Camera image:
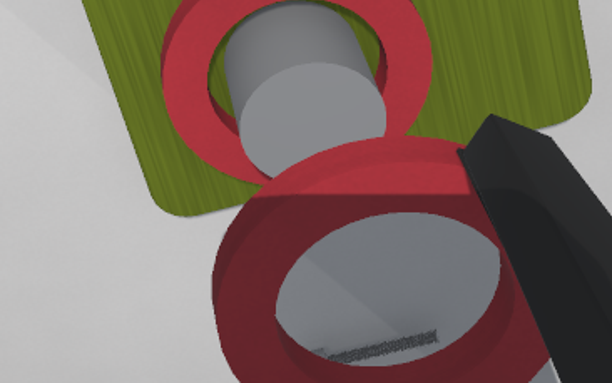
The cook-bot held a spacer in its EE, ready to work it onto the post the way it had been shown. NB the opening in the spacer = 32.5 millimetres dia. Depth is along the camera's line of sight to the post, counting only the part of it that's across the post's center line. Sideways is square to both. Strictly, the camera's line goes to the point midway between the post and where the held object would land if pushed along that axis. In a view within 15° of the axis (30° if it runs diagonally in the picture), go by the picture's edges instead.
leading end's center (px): [383, 278]
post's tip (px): [312, 125]
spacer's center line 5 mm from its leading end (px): [392, 303]
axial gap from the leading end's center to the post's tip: 39 mm
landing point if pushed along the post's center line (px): [328, 119]
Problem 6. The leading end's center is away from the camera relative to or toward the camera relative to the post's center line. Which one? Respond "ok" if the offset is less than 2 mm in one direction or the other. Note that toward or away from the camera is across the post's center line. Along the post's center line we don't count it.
ok
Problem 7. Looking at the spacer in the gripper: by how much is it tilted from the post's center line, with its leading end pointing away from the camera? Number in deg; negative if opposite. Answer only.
0.3
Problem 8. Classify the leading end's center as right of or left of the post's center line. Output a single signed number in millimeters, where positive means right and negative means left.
3
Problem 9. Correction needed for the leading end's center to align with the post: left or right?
left
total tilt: 0.4°
